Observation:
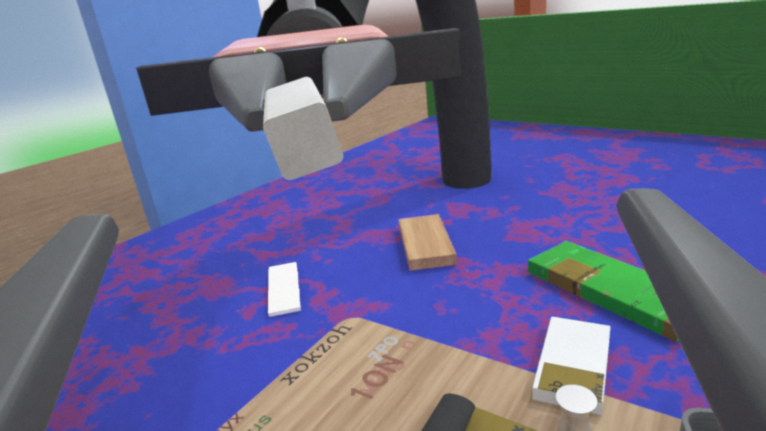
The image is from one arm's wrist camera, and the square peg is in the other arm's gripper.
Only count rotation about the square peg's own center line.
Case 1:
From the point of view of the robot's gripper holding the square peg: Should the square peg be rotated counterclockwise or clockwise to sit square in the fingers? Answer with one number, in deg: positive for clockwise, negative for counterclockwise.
-11

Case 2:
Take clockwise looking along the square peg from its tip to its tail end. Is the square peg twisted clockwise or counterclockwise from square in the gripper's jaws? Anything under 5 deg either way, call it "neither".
counterclockwise

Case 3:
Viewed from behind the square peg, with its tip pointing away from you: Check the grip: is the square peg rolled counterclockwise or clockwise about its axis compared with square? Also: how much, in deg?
11 deg clockwise
